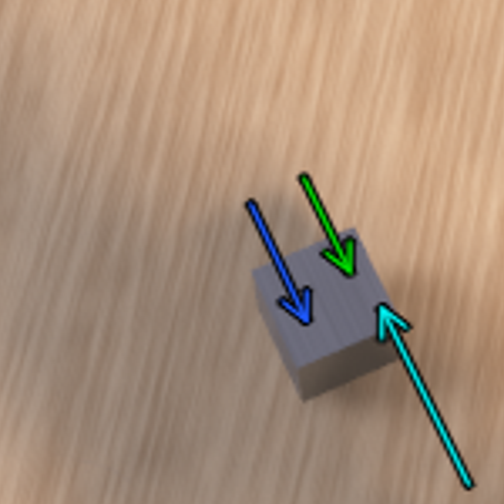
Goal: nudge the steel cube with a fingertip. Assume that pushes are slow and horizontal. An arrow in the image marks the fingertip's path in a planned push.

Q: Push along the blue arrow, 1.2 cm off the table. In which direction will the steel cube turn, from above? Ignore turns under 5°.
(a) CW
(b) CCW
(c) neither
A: b
